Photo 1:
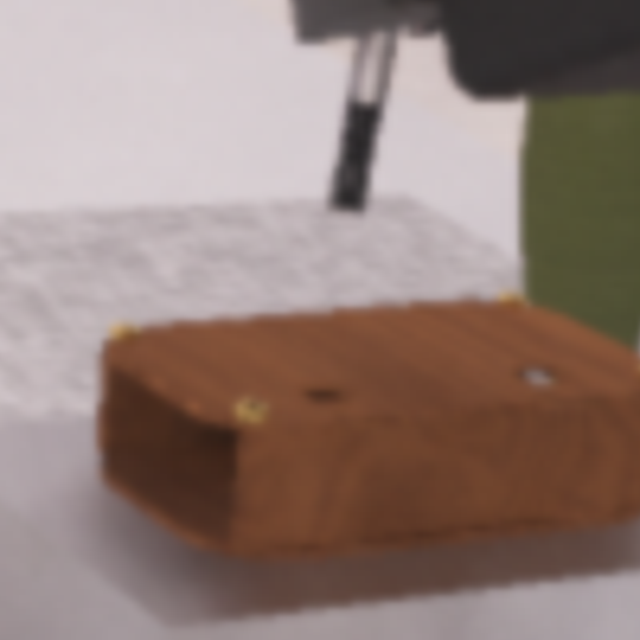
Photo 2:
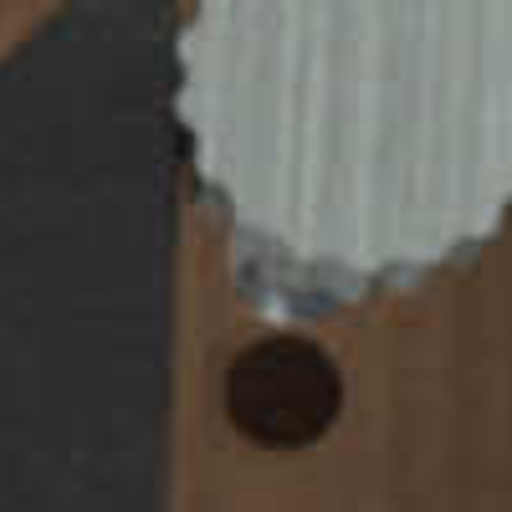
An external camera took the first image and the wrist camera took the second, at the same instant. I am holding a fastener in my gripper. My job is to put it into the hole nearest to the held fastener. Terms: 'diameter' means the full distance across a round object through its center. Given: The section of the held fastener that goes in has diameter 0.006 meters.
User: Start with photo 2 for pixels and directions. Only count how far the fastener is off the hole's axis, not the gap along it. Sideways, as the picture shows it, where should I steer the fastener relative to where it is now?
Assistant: Further left
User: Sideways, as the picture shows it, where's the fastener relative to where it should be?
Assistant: Too far right
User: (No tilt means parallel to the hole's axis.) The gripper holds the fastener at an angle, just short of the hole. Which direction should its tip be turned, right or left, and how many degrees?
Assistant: Right, 6.1 degrees
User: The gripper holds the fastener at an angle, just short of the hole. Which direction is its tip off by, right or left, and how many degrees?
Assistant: Left, 6.1 degrees
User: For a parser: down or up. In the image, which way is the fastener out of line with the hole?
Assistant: up
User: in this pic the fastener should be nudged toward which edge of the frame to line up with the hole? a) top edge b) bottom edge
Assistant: b
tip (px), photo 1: [345, 209]
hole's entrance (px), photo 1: [326, 391]
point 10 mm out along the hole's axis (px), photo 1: [332, 324]
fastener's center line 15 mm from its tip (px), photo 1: [364, 104]
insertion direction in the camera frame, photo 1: [-0.05, 0.93, 0.35]
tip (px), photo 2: [292, 266]
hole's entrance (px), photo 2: [282, 389]
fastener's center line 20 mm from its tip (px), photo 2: [335, 162]
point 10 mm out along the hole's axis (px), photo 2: [278, 352]
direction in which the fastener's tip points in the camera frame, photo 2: [-0.11, 0.23, 0.97]
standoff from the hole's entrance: 26.4 mm
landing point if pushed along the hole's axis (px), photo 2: [301, 374]
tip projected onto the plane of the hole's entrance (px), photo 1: [329, 389]
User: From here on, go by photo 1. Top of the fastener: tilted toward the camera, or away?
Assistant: Away
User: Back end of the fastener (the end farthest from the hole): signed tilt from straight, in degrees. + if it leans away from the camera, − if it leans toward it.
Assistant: 3.1°
